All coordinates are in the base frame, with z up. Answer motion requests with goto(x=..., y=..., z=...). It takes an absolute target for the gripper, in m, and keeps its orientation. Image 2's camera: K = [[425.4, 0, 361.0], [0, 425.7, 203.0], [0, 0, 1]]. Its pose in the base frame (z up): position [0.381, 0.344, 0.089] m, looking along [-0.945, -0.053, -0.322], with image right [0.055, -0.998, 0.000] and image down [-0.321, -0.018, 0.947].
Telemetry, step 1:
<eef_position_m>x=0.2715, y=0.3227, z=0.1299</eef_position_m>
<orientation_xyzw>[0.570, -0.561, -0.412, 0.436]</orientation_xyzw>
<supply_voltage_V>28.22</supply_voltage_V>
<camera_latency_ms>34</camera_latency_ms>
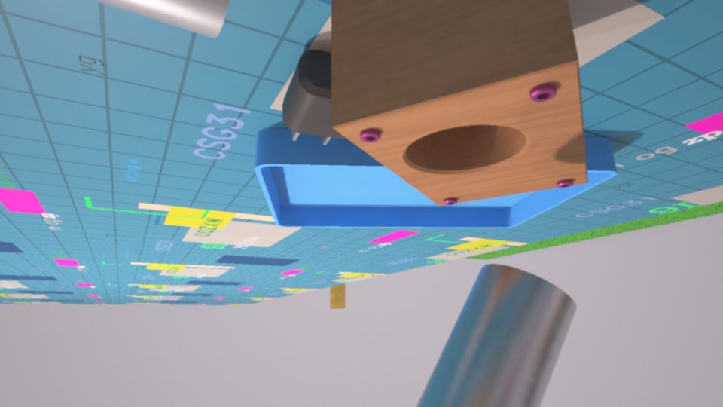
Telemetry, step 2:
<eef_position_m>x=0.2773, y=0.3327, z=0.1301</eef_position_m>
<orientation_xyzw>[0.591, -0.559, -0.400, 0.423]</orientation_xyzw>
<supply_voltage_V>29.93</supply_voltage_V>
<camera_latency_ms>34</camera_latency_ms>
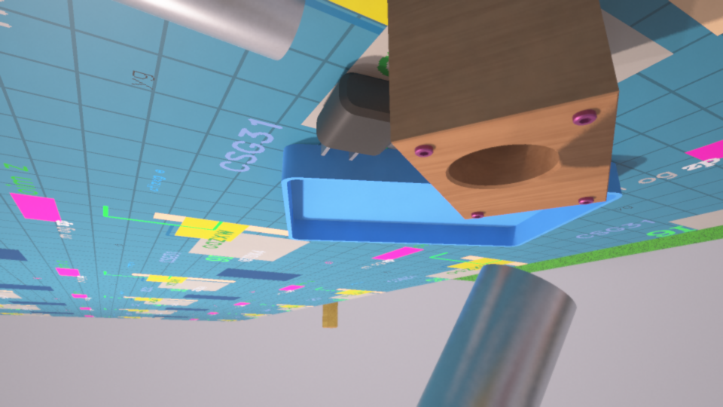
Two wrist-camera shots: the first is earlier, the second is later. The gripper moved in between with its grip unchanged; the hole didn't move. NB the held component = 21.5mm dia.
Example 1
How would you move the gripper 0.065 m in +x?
goto(x=0.3423, y=0.3327, z=0.1301)
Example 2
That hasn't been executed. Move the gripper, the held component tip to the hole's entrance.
goto(x=0.2796, y=0.3360, z=0.1017)
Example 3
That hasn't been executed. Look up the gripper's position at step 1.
x=0.2715, y=0.3227, z=0.1299
